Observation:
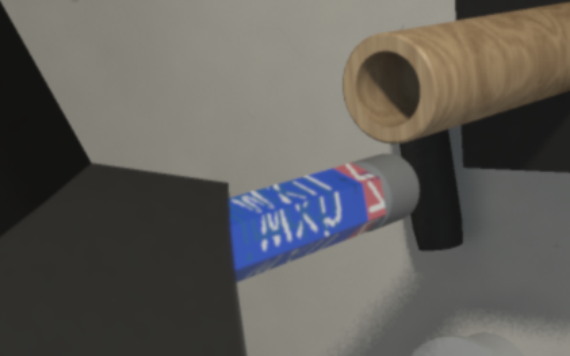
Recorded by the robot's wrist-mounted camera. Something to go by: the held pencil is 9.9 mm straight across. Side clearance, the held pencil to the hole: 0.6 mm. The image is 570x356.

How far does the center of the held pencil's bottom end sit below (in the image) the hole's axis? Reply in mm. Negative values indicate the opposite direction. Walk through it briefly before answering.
Leading end at [392, 186], hole at [387, 89]
Gap along the axis ≈ 2.0 mm
Pushed straight in, it lands at [399, 183]
Its miss has a component of 93.9 px toward the bottom of the picture
Scale that way ≈ 6.94 px/mm
Offset = 93.9 / 6.94 = 13.5 mm
Answer: 13.5
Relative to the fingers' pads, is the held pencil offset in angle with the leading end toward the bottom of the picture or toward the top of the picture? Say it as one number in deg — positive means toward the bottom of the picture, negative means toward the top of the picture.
0
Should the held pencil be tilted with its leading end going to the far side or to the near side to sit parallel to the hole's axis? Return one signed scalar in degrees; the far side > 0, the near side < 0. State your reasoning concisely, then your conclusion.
If it were straight, the held pencil would be seen about 34° from end-on
It's seen about 32° from end-on
Its rear end leans 34 - 32 = 2° to the near side, so its leading end points to the far side
Answer: -2
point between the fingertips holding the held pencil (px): [152, 258]
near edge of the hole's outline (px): [418, 78]
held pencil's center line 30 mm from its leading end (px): [268, 228]
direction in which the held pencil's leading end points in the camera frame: [0.56, -0.17, 0.81]
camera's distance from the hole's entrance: 16.6 cm
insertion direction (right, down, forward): [0.57, -0.20, 0.80]
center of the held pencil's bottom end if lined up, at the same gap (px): [379, 91]
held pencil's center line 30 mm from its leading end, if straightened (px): [264, 233]
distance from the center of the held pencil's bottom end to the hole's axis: 13.8 mm
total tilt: 2°
